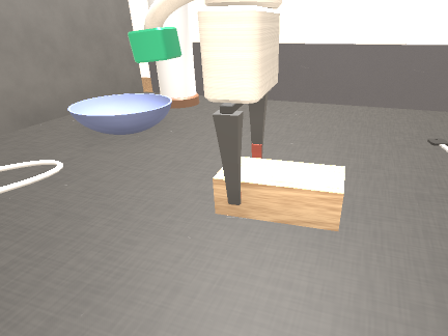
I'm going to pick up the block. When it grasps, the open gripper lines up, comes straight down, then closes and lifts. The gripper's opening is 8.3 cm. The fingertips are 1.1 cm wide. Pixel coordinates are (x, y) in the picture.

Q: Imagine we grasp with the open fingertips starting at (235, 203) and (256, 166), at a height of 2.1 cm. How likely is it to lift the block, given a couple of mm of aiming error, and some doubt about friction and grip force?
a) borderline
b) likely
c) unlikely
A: b
